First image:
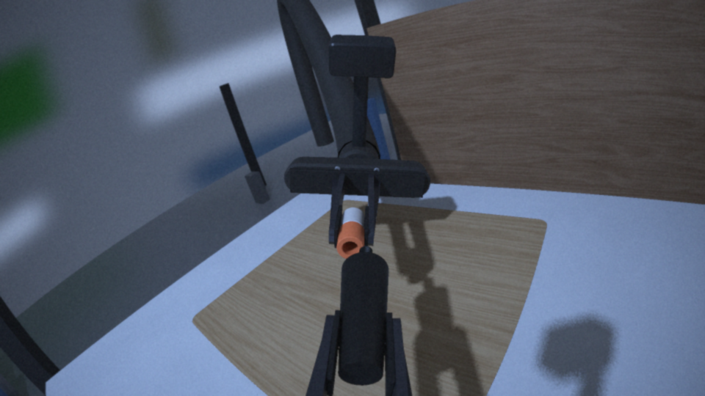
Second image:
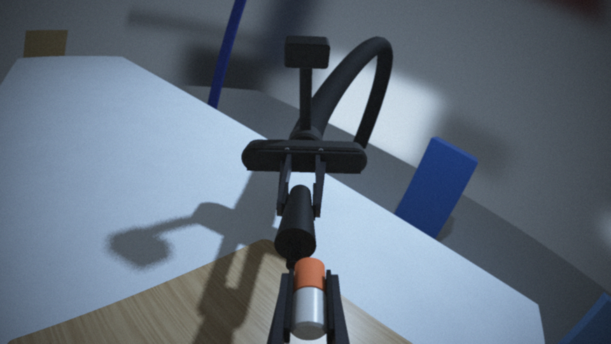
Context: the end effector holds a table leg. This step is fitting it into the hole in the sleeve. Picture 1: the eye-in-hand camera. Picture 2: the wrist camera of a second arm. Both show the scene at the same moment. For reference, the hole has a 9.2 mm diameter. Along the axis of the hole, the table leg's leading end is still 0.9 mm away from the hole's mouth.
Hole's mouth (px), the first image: (350, 248)
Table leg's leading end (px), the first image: (365, 251)
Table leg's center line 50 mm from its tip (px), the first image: (363, 315)
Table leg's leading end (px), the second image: (293, 266)
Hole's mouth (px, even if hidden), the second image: (309, 267)
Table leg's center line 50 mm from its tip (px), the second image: (298, 215)
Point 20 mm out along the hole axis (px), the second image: (310, 243)
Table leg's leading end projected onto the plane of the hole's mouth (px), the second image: (292, 267)
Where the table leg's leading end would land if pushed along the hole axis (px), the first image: (365, 250)
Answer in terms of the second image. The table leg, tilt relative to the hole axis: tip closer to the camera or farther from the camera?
Closer
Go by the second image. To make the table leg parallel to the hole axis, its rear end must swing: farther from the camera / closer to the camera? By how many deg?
Closer, 2°
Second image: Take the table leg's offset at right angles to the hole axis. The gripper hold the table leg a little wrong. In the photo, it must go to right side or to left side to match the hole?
Right side
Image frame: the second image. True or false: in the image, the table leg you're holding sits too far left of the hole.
True
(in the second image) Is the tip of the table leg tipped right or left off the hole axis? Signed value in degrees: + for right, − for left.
-1
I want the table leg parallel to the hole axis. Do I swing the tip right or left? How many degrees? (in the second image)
Right, 1°
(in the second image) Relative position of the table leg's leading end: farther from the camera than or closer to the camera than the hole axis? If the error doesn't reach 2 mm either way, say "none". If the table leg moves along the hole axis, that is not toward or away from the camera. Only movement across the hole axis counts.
none
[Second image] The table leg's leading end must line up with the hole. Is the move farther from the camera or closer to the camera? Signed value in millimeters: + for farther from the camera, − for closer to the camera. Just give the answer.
-0.9
